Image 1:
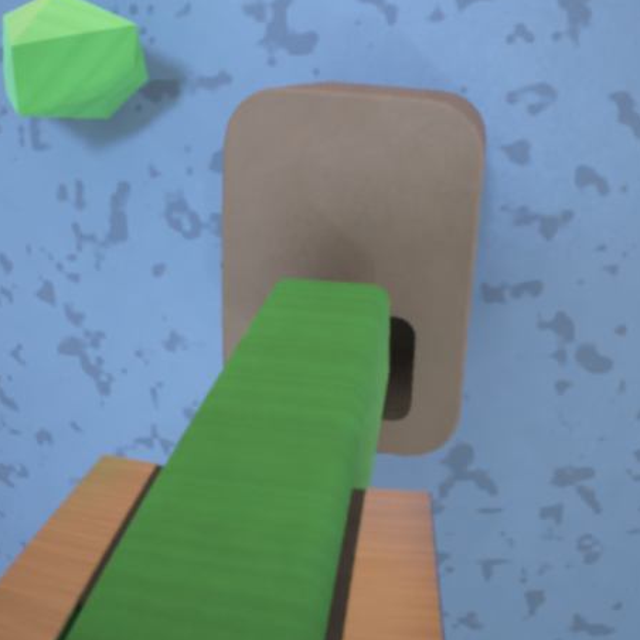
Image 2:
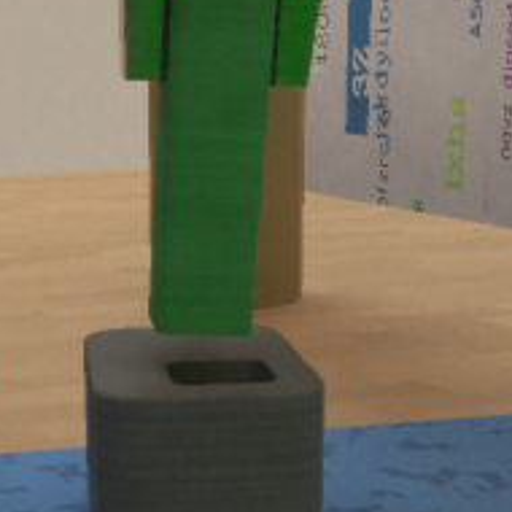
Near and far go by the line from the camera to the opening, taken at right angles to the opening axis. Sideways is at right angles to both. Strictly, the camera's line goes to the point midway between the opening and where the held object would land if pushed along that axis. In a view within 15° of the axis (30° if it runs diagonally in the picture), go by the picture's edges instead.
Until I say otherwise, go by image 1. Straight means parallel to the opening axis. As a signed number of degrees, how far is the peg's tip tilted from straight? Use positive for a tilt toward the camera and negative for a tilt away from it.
+2°
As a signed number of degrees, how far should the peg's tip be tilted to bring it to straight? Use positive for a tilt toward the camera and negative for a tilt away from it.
-2°
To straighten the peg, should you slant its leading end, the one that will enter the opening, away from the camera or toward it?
away
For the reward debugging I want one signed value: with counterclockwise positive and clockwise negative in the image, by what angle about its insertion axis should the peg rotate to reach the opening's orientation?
-2°
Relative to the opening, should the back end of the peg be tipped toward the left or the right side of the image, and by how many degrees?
Toward the left side, 4 degrees
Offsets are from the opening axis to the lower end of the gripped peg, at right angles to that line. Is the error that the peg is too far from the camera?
No
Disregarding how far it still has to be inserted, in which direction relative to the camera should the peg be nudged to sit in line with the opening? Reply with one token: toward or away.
away
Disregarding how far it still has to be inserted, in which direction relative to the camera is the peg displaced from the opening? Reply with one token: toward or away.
toward
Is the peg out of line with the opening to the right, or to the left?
left
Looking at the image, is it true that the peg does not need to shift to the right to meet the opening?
No
